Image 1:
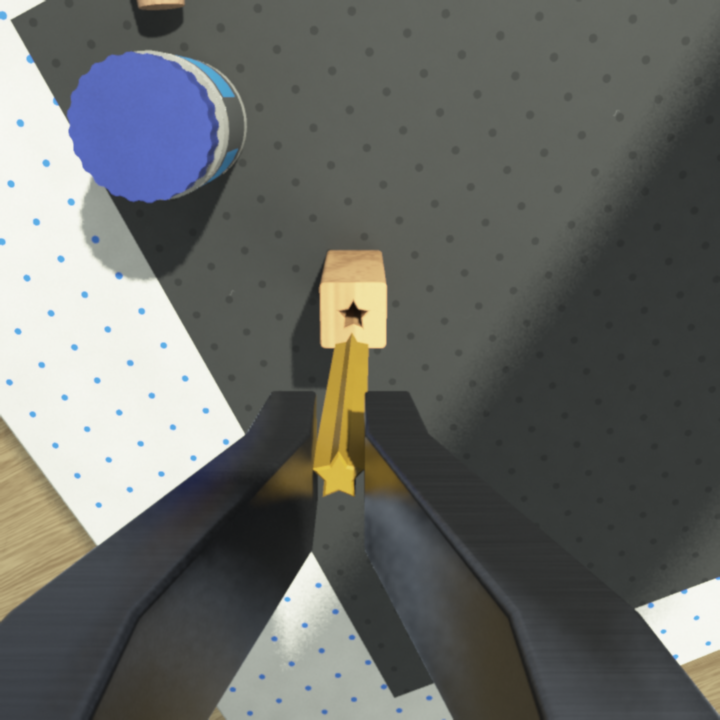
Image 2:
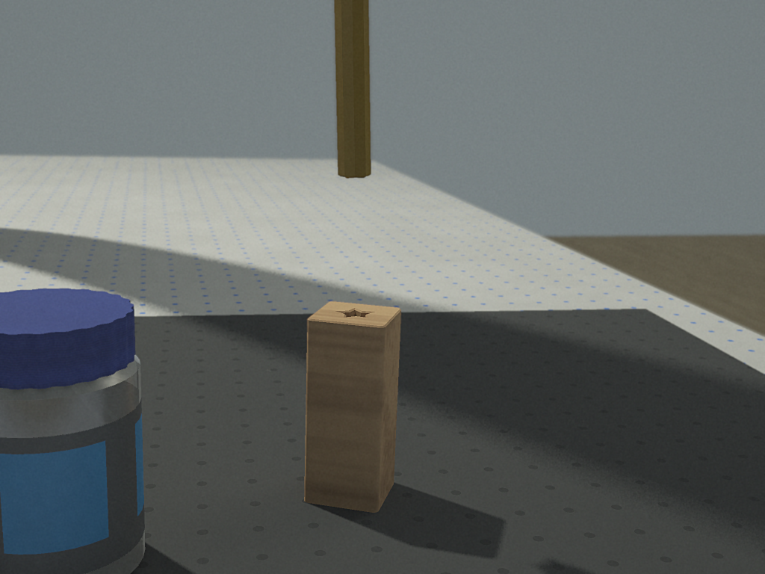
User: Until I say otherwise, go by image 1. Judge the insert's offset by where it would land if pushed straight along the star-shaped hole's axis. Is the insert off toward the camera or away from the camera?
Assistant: toward the camera
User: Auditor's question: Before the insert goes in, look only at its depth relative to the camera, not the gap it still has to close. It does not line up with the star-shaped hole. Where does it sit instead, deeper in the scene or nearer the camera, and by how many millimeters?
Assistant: Nearer the camera, 1 mm
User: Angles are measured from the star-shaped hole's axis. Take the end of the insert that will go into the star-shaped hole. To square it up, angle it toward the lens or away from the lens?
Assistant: Toward the lens
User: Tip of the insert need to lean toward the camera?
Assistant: Yes
